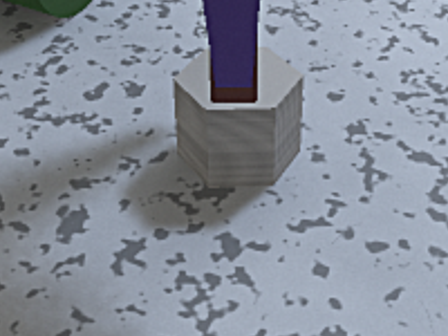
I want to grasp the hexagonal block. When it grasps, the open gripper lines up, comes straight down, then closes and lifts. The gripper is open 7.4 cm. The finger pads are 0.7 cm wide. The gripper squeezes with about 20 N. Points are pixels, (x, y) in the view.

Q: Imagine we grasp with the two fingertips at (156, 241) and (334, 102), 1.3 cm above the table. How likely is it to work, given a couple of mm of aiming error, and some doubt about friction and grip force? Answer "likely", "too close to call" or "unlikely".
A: unlikely
